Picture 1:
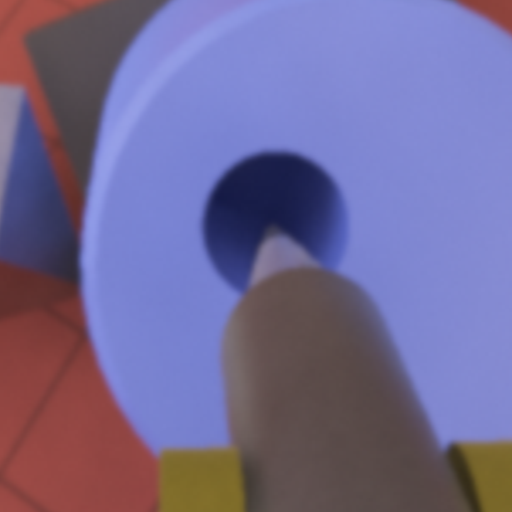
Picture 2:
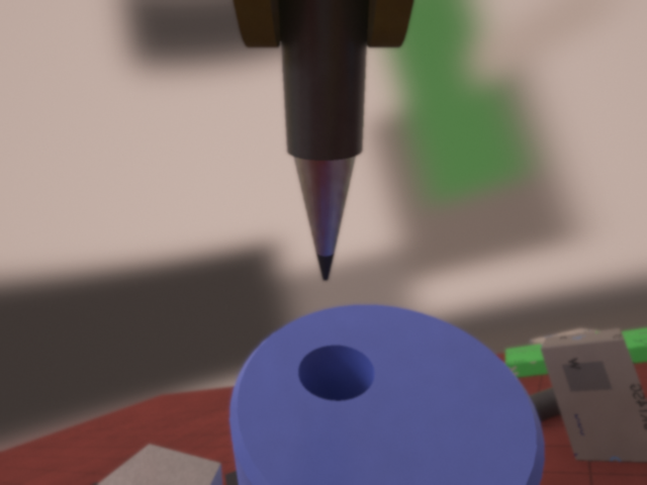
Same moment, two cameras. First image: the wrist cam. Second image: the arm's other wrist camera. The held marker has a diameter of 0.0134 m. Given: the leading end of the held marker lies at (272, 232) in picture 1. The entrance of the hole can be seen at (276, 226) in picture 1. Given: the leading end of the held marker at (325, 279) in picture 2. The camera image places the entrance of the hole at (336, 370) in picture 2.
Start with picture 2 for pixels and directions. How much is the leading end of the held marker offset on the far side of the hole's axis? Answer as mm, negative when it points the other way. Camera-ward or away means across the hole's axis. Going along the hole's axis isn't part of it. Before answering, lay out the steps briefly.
Picture 2: leading end at (325, 279), hole at (336, 370)
Picture 1: leading end at (272, 232), hole at (276, 226)
Let g be the gap along the axis, d the offset away from picture 2's camera, and s the offset to the right in picture 2
s ≈ -2.5 mm
In picture 2 it looks 18.2 mm out along the axis: 0.73 g + 0.69 d + 0.01 s = 18.2
In picture 1 it looks 0.4 mm out along the axis: 0.27 g - 0.89 d + 0.37 s = 0.4
Solving: g = 20.5 mm, d = 4.7 mm
Final answer: 4.7
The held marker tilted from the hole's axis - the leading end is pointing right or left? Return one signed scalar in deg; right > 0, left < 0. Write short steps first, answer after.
Leading end at (325, 279)
30 mm back along its center line: (324, 135)
If it were straight, that would be at (325, 133)
The difference has a component of 1.1 px left
At about 5.7 px/mm, that's 1.1 / 5.7 = 0.2 mm
Its back end leans asin(0.2 / 30) = 0° that way
Final answer: 0
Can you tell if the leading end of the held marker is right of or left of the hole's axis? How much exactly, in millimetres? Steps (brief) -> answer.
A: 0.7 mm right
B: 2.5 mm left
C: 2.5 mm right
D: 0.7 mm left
Leading end at (325, 279), hole at (336, 370)
Gap along the axis ≈ 20.6 mm
Pushed straight in, it lands at (325, 355)
Its miss has a component of 11.1 px left
Scale that way ≈ 4.38 px/mm
Offset = 11.1 / 4.38 = 2.5 mm
Final answer: B
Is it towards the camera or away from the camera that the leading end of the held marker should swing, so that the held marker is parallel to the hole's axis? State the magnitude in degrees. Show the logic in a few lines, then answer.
If it were straight, the held marker would be seen about 60° from end-on
It's seen about 56° from end-on
Its back end leans 60 - 56 = 4° towards the camera, so its leading end points away from the camera
Final answer: 4° towards
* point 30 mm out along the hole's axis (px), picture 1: (310, 314)
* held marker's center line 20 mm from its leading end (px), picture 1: (295, 315)
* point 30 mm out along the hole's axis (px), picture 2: (338, 249)
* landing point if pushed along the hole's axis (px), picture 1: (254, 183)
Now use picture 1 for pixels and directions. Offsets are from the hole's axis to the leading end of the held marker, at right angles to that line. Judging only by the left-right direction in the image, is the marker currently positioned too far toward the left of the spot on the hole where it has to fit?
Yes
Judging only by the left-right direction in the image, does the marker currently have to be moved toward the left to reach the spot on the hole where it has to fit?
No
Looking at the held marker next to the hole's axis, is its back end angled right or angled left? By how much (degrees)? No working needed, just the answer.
0°
